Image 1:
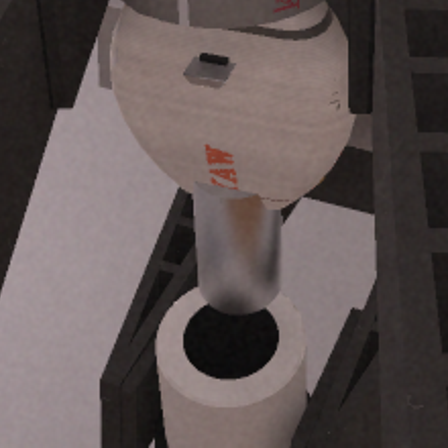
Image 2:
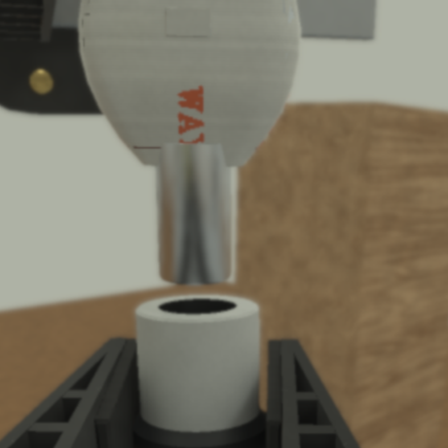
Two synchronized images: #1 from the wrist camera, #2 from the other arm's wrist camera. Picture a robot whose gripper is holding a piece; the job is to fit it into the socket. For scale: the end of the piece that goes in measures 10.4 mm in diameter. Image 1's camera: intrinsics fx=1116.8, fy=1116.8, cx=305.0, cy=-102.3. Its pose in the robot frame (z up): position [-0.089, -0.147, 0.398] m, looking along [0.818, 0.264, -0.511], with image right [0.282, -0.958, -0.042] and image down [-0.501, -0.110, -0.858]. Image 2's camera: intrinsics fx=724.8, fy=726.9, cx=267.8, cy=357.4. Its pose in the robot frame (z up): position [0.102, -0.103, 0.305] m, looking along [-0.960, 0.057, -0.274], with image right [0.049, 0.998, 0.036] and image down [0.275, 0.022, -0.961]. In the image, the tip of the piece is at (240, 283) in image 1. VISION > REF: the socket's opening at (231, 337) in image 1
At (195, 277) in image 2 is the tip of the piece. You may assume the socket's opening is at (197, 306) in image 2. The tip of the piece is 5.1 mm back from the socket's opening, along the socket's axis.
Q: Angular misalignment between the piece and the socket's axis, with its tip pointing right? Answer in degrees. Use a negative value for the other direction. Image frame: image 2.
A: -1
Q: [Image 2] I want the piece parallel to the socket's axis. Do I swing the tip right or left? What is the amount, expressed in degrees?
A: Right, 1°
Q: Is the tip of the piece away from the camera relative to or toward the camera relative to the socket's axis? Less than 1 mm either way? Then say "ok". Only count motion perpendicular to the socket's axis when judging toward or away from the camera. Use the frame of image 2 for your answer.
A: Toward
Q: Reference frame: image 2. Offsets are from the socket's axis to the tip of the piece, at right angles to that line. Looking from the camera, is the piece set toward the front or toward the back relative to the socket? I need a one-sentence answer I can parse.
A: It is set toward the front.
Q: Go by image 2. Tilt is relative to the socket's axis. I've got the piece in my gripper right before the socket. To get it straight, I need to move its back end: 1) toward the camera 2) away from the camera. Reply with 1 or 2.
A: 2
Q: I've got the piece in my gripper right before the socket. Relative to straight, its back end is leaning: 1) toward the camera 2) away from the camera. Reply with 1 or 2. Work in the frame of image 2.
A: 1
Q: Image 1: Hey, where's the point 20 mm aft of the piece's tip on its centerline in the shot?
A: (235, 157)
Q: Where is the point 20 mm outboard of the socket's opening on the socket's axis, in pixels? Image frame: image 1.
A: (224, 223)
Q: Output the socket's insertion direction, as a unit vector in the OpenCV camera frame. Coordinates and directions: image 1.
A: [0.00, 0.85, 0.52]
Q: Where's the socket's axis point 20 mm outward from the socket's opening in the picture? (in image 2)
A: (193, 168)
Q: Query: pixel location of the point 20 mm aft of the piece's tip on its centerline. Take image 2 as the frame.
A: (192, 130)
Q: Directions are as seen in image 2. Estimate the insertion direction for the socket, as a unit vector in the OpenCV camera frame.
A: [0.00, 0.96, 0.27]
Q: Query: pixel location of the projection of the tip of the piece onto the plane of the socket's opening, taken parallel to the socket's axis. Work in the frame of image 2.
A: (196, 311)
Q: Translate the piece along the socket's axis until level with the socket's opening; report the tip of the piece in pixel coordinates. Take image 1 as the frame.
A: (241, 310)
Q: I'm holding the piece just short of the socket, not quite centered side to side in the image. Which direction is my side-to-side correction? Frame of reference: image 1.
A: Leftward.
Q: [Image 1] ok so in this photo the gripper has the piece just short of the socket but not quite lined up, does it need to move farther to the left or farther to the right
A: farther to the left
